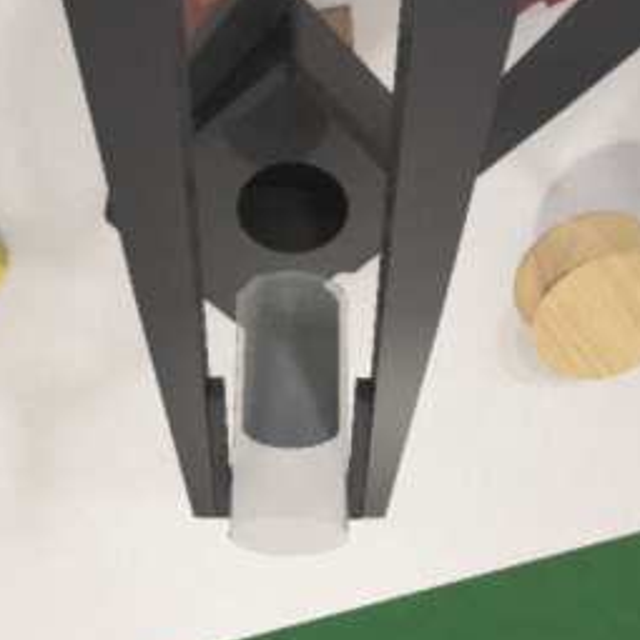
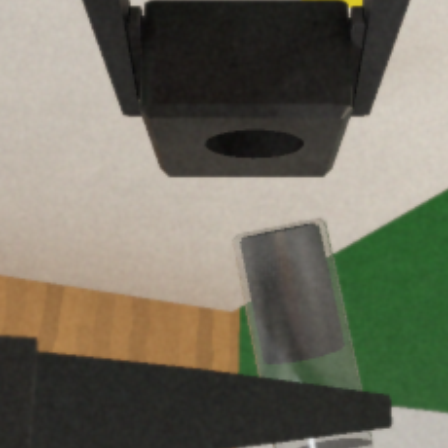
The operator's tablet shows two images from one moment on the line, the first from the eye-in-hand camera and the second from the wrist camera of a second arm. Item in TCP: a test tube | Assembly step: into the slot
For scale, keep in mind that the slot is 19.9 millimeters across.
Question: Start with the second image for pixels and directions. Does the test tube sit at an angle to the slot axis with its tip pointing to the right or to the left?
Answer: left
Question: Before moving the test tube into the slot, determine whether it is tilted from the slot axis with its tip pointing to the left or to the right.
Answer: left
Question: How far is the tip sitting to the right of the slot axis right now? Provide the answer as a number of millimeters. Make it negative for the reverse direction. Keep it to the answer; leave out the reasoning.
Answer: 4.6
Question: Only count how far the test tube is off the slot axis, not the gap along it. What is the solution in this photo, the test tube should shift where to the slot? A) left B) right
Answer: A
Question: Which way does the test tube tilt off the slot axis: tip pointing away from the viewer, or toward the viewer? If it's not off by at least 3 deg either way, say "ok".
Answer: toward
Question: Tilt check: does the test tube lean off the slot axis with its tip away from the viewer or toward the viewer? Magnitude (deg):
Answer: 12 deg toward
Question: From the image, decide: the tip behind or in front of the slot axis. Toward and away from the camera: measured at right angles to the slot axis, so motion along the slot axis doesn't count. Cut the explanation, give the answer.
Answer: behind
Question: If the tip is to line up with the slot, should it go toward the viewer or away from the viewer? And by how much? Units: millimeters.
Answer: 4.2 mm toward
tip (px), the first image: [292, 296]
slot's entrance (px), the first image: [292, 209]
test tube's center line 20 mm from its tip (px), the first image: [291, 400]
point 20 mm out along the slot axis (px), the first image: [292, 286]
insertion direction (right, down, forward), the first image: [0.00, -0.81, 0.59]
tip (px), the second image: [277, 226]
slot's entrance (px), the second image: [254, 144]
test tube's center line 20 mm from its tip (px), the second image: [298, 326]
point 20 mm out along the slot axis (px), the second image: [254, 244]
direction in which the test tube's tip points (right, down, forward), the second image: [-0.20, -0.97, 0.14]
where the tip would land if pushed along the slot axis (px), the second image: [277, 150]
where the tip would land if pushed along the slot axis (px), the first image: [293, 237]
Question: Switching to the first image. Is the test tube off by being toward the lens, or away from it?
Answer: Away from the lens, 6.2 mm.
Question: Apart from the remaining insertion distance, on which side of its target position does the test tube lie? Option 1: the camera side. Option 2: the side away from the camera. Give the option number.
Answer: 2
